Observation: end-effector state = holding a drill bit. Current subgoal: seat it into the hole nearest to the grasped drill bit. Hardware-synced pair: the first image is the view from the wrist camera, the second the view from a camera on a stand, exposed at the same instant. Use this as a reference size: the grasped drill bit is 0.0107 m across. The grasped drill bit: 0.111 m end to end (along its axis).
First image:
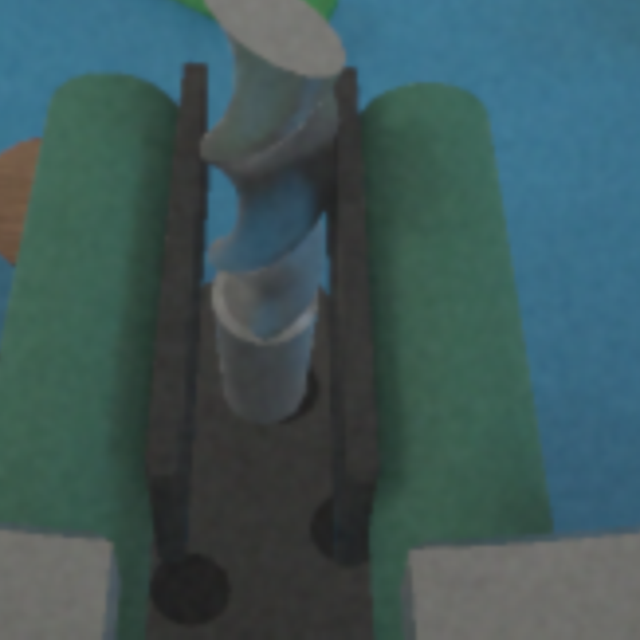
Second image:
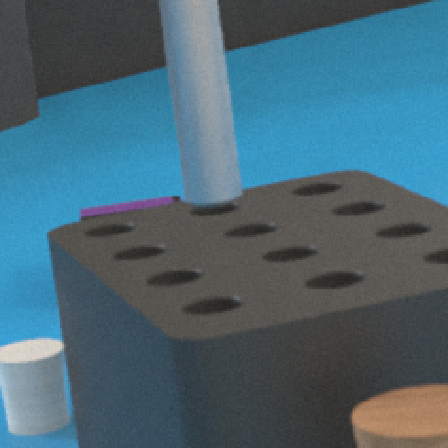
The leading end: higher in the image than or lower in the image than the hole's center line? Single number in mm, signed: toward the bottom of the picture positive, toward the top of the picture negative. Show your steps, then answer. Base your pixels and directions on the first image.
Leading end at [263, 388], hole at [280, 386]
Gap along the axis ≈ 18.5 mm
Pushed straight in, it lands at [263, 411]
Its miss has a component of 25.6 px toward the bottom of the picture
Scale that way ≈ 6.21 px/mm
Offset = 25.6 / 6.21 = 4.1 mm
Final answer: 4.1
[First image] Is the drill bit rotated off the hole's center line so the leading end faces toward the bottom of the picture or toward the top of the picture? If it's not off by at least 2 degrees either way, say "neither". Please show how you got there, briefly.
Leading end at [263, 388]
50 mm back along its center line: [265, 292]
If it were straight, that would be at [265, 292]
The difference has a component of 0.0 px toward the bottom of the picture
At about 9.05 px/mm, that's 0.0 / 9.05 = 0.0 mm
Its upper end leans asin(0.0 / 50) = 0° that way
Final answer: neither
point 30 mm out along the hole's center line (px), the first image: [283, 341]
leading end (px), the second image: [214, 202]
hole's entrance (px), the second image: [212, 305]
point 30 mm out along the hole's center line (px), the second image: [191, 148]
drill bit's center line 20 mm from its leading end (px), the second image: [200, 97]
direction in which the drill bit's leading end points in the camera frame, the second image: [0.14, 0.98, 0.15]
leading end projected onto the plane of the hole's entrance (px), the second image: [227, 297]
